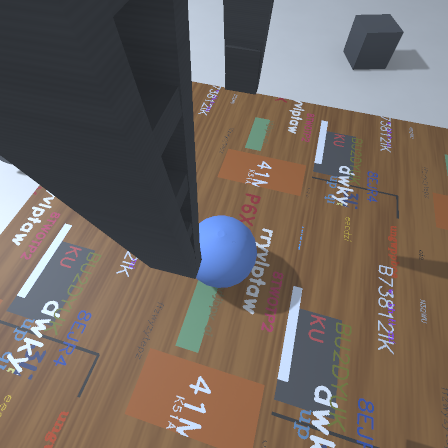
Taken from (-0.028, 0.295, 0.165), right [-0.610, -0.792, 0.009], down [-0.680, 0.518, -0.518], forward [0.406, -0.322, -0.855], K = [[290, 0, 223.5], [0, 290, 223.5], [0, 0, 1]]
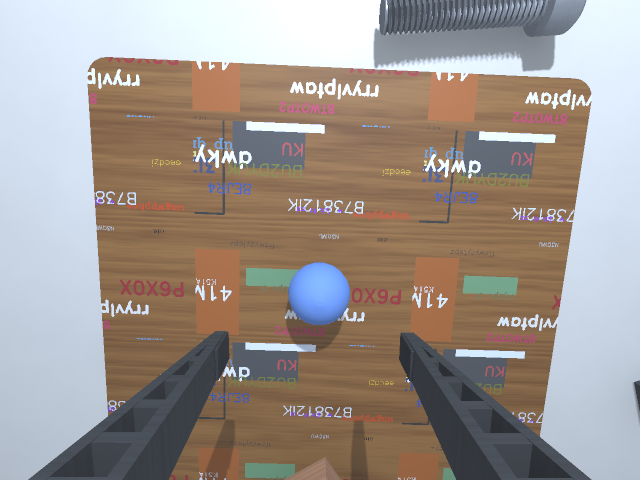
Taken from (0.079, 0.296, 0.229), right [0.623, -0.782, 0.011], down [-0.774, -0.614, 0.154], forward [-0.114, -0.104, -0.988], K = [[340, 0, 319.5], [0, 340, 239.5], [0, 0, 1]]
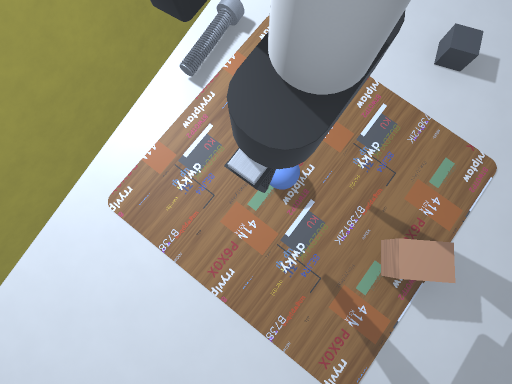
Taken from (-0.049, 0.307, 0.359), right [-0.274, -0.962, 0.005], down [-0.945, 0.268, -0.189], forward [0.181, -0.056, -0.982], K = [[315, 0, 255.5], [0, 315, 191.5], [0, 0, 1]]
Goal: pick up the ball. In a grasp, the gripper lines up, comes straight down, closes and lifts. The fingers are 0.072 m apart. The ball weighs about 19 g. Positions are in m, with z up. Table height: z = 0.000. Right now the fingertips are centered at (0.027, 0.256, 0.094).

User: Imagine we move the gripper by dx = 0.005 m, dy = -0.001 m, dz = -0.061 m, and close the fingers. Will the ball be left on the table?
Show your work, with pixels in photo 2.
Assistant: Open fingertips: (261, 292) and (381, 293)
Their height above the table: 0.033 m
Way in: clear.
The fingers overlap it by 0.006 m from their tips.
They meet a corner or a slope.
That's too steep for friction to hold.
Answer: Yes

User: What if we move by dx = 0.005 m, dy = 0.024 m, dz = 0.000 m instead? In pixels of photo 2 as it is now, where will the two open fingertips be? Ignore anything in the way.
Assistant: (188, 301) and (363, 303)

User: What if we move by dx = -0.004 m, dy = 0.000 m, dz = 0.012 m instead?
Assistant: (214, 368) and (399, 369)
